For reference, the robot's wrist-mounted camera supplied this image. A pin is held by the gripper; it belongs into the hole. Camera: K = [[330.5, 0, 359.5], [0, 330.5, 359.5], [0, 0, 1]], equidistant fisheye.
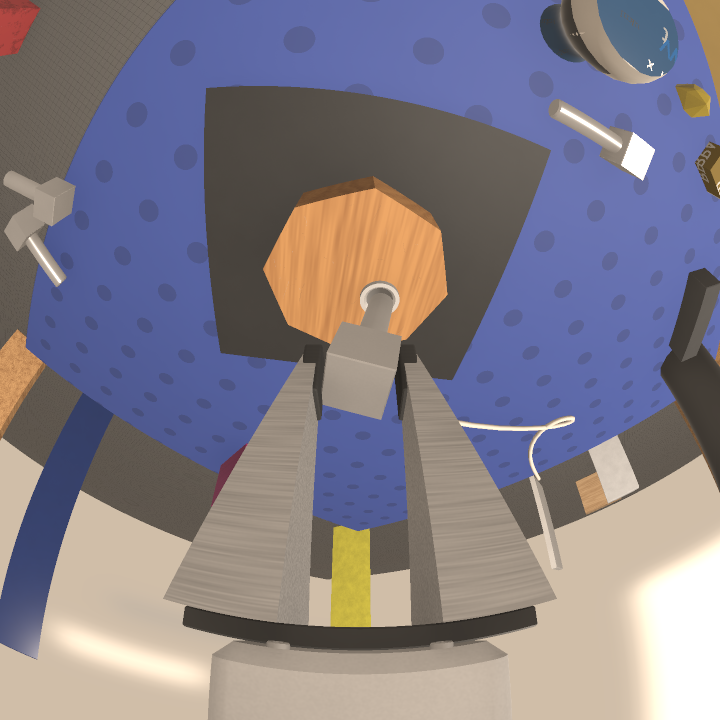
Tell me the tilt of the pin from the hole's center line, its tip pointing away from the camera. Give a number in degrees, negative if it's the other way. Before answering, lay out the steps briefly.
Tip at [381, 303]
50 mm back along its center line: [367, 349]
If it were straight, that would be at [386, 365]
The difference has a component of 15.7 px closer to the camera
At about 1.64 px/mm, that's 15.7 / 1.64 = 9.6 mm
Its tail end leans asin(9.6 / 50) = 11° that way, so its tip points farther from the camera
Final answer: 11

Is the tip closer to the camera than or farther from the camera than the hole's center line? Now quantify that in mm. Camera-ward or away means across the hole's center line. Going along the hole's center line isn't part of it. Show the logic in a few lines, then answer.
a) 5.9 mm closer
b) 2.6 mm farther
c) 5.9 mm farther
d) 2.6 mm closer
Tip at [381, 303], hole at [379, 300]
Gap along the axis ≈ 11.8 mm
Pushed straight in, it lands at [380, 292]
Its miss has a component of 8.2 px closer to the camera
Scale that way ≈ 1.4 px/mm
Offset = 8.2 / 1.4 = 5.9 mm
Final answer: a

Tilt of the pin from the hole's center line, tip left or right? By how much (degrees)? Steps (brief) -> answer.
Tip at [381, 303]
50 mm back along its center line: [367, 349]
If it were straight, that would be at [386, 365]
The difference has a component of 17.8 px left
At about 2.26 px/mm, that's 17.8 / 2.26 = 7.9 mm
Its tail end leans asin(7.9 / 50) = 9° that way, so its tip points right
Final answer: right, 9°

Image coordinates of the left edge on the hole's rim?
[366, 301]

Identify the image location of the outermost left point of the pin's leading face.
[371, 303]

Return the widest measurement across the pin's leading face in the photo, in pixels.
20 px

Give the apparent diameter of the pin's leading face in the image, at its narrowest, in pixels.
18 px

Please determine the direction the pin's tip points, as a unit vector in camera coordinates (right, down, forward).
[0.18, -0.55, 0.82]
